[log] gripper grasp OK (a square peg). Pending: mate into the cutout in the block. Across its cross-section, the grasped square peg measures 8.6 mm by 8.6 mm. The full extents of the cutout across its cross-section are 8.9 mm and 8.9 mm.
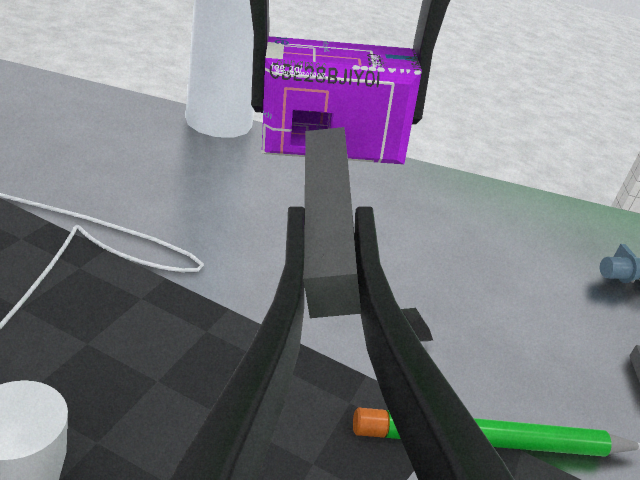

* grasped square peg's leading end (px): (327, 146)
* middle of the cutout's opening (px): (310, 130)
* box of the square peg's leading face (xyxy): [305, 126, 347, 164]
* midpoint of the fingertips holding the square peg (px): (329, 224)
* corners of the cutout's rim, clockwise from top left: (292, 110), (332, 113), (328, 148), (290, 145)
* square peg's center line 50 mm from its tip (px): (332, 293)
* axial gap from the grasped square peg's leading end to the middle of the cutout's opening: 5.5 mm
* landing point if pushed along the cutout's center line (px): (326, 134)
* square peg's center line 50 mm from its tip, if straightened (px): (332, 293)

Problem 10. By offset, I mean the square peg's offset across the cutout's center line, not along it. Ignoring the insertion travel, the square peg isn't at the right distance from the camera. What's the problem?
It's too far from the camera.

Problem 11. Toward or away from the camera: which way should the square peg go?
Toward the camera

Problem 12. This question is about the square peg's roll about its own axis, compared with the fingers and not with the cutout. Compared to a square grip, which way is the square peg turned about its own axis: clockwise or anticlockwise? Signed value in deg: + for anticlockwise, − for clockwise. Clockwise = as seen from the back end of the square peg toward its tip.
7

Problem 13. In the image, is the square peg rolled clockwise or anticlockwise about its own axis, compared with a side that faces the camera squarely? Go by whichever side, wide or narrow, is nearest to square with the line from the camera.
anticlockwise

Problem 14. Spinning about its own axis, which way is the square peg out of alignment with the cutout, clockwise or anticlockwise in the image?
It's out anticlockwise.

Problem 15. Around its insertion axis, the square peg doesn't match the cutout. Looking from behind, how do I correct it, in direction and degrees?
Clockwise by 12°

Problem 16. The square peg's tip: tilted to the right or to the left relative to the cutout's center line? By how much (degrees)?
0°
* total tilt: 0°
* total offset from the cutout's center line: 3.8 mm
